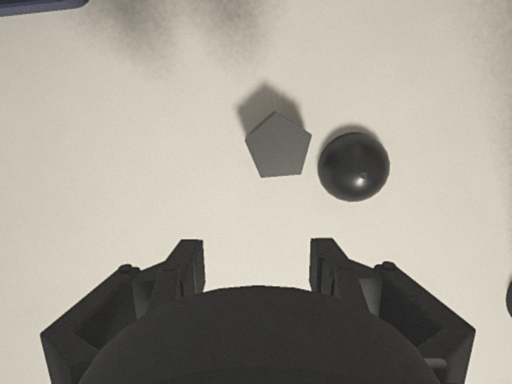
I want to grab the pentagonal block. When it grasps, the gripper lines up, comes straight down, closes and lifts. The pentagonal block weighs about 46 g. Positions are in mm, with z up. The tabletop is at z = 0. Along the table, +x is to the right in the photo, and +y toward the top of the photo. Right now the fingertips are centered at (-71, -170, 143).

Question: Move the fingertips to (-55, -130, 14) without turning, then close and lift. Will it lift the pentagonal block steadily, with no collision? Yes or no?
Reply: No

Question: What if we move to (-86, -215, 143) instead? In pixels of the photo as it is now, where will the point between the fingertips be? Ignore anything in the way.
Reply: (227, 345)

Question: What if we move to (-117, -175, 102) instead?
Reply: (176, 234)

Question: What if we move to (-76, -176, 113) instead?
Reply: (247, 243)

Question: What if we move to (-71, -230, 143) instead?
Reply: (256, 369)
